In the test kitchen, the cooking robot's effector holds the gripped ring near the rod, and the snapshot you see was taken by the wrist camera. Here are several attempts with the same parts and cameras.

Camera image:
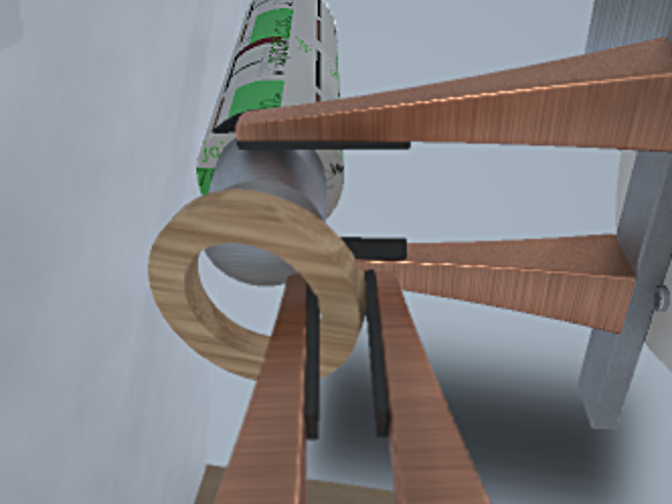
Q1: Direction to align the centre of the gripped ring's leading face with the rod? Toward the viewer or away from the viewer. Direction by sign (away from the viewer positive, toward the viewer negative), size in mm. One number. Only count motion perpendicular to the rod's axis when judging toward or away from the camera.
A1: -5
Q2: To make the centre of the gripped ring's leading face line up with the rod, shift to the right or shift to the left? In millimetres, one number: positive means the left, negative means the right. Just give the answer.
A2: 1
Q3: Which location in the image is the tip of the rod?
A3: (263, 236)

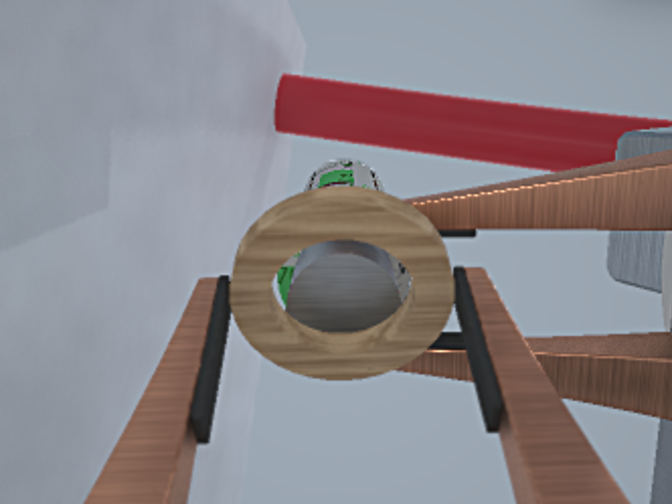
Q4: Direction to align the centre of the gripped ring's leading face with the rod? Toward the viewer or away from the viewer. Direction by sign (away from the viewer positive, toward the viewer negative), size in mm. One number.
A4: 9
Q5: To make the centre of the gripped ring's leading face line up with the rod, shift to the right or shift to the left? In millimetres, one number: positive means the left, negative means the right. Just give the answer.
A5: 0
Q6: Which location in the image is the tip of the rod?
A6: (343, 310)

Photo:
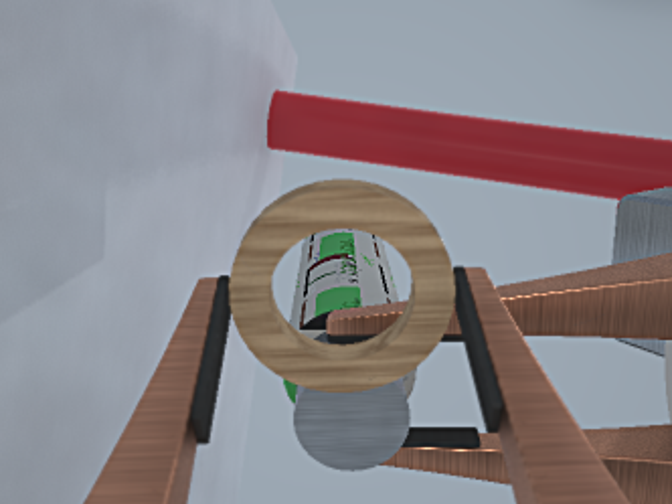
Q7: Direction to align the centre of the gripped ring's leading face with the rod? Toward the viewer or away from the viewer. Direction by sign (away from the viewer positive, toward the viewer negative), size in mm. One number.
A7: 29
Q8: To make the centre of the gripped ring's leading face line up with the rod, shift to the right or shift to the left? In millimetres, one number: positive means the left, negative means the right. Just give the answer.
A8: -1
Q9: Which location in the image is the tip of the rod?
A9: (351, 420)

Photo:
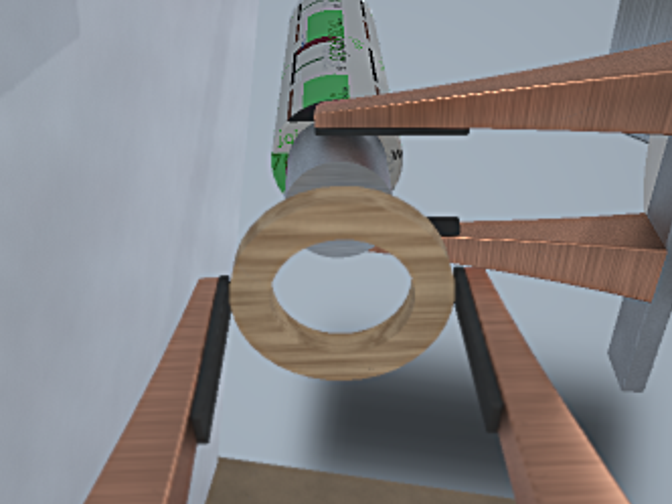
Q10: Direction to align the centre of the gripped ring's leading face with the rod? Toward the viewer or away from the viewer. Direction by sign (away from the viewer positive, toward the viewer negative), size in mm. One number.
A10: 0
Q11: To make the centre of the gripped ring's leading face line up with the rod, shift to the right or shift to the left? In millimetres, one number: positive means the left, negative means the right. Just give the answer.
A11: 0
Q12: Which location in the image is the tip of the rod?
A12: (339, 212)

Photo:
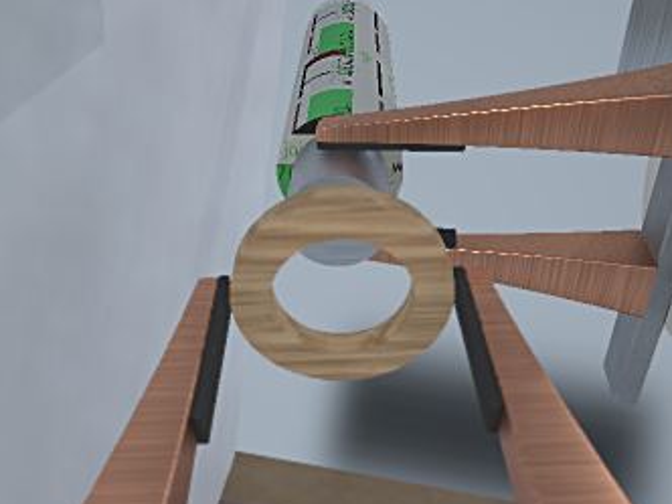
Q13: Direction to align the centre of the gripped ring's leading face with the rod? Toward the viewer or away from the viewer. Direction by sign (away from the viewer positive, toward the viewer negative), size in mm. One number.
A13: 5
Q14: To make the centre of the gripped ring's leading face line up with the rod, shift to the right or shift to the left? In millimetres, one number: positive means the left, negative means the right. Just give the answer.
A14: 1
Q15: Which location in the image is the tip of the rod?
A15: (337, 223)

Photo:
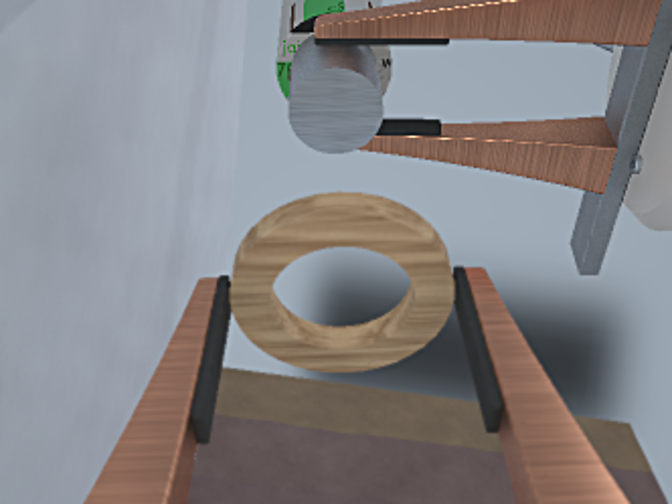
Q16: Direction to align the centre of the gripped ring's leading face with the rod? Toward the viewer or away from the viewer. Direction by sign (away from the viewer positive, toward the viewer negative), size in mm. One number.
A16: 0
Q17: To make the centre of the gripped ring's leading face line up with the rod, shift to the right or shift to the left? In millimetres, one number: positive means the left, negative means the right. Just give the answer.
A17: 0
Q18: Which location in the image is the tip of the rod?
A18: (335, 113)

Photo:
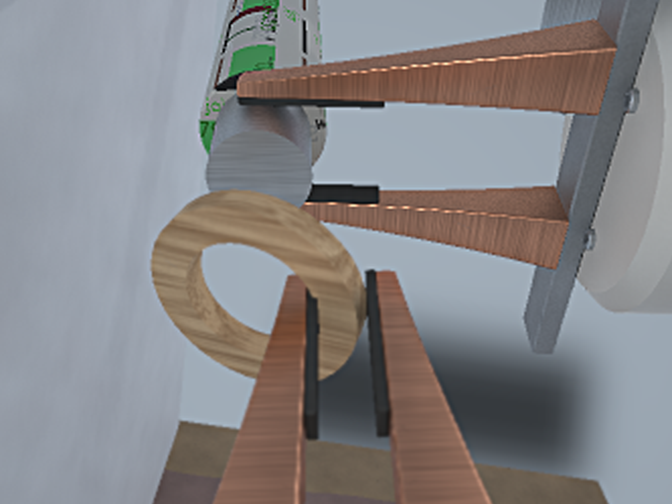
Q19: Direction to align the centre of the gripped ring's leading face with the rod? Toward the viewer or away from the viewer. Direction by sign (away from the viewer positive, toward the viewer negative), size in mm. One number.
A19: -1
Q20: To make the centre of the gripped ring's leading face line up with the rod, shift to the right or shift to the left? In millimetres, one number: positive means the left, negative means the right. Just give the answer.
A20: 2
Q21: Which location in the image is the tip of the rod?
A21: (259, 179)

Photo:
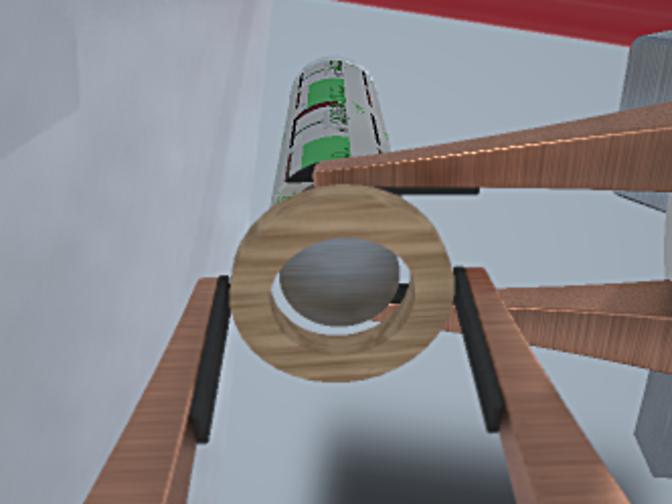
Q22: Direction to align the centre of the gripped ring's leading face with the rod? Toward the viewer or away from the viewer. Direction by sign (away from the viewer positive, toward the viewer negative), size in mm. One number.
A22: 3
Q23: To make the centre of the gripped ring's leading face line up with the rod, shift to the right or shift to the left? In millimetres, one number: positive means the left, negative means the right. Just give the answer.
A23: 0
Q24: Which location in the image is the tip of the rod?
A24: (339, 276)
